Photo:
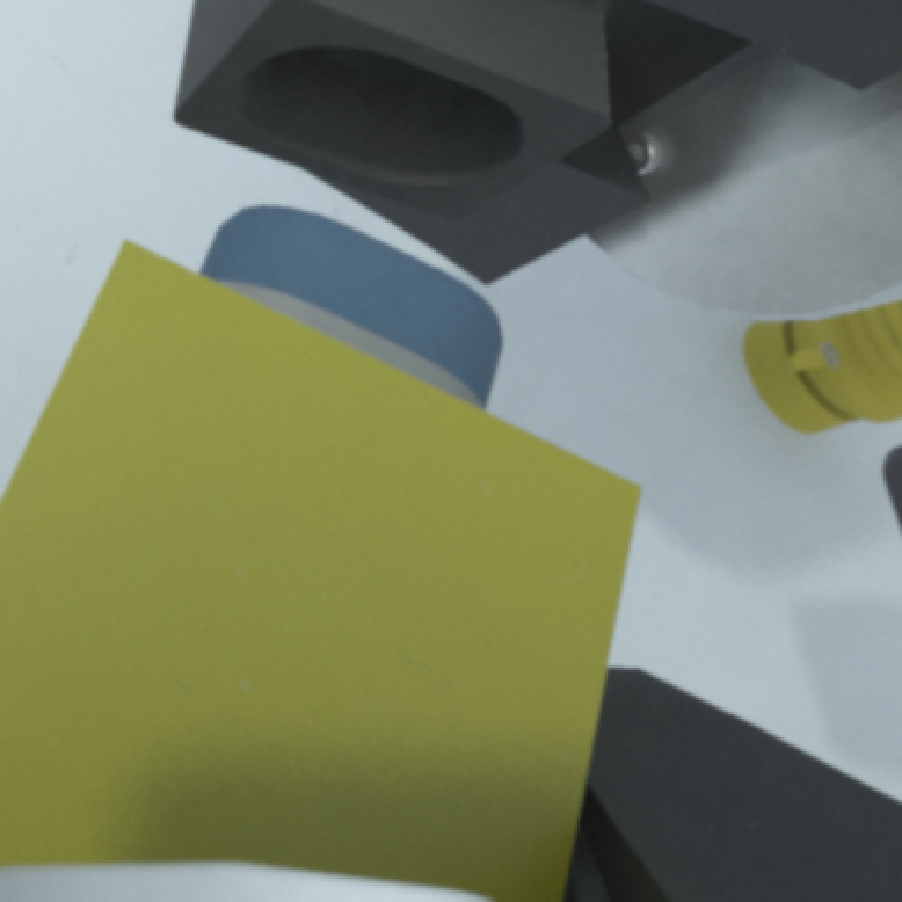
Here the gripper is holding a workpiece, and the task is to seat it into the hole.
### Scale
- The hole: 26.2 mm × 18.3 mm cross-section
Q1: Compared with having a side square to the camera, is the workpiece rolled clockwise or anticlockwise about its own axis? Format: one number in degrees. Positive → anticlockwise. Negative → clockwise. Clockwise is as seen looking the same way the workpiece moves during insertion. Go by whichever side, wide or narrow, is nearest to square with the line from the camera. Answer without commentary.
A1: -12.2

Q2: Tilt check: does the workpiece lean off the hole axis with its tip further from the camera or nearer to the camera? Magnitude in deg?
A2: Nearer, 0.4°

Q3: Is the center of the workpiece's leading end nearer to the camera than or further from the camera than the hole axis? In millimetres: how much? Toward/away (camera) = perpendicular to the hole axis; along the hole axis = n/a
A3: Further, 5 mm

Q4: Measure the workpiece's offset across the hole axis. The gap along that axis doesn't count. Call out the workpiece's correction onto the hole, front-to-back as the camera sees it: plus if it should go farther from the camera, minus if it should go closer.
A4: -5 mm

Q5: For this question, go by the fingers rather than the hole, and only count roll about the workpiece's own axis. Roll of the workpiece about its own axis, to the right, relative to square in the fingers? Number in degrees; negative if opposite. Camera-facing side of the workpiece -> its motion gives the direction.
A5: 11.5

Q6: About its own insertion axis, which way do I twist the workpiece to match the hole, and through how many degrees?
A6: Clockwise, through 10.2 degrees.

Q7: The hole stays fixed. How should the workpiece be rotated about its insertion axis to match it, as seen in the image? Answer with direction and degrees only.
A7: clockwise 10.2 degrees

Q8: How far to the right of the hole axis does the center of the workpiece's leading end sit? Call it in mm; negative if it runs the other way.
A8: -1

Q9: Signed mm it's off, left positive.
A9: 1 mm

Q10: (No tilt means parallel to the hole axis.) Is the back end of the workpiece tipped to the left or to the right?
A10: left

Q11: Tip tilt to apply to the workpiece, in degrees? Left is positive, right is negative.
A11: +14.1°

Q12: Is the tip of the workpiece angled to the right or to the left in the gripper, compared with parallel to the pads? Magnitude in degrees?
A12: Right, 20.1°

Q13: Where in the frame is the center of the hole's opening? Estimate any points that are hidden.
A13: (380, 121)

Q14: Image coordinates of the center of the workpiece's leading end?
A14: (360, 278)

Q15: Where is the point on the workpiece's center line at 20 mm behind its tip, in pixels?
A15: (280, 502)

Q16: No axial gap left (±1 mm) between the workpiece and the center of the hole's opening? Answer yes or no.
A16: No

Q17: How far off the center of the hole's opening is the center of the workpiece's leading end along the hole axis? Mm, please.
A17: 13 mm

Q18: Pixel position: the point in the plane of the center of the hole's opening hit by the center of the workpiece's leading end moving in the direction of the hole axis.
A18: (369, 150)
